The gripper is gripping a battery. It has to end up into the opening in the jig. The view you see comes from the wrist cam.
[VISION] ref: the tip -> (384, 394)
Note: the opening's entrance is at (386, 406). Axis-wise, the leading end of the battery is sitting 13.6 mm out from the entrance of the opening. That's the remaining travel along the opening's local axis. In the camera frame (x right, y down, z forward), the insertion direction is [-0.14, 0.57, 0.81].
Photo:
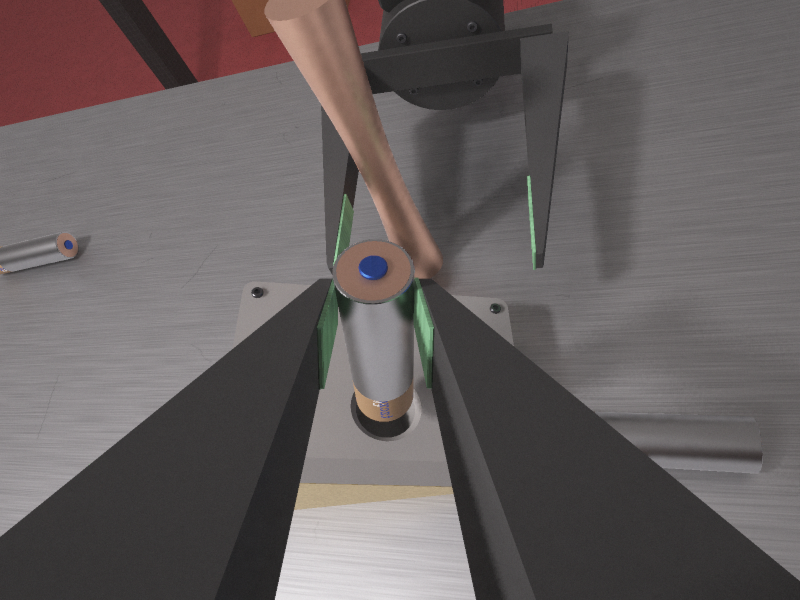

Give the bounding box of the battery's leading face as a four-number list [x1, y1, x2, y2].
[356, 369, 413, 421]

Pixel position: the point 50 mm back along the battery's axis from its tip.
(376, 307)

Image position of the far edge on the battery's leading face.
(391, 370)

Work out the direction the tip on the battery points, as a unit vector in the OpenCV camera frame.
[0.02, 0.57, 0.82]

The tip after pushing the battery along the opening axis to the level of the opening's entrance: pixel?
(380, 411)

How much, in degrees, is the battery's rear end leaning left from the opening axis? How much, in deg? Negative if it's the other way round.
9

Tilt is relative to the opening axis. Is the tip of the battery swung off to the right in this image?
Yes.

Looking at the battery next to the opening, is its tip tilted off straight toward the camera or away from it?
Its tip is tilted off away from the camera.

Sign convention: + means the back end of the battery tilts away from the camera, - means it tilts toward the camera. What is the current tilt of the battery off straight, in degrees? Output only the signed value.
-2

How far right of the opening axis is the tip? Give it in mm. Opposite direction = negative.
-1.6

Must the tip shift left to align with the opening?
No

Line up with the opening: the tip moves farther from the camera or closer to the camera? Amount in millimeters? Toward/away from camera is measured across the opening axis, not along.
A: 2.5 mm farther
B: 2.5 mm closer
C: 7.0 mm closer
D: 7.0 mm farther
A

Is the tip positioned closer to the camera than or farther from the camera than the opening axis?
Closer

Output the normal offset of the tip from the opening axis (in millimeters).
2.9 mm
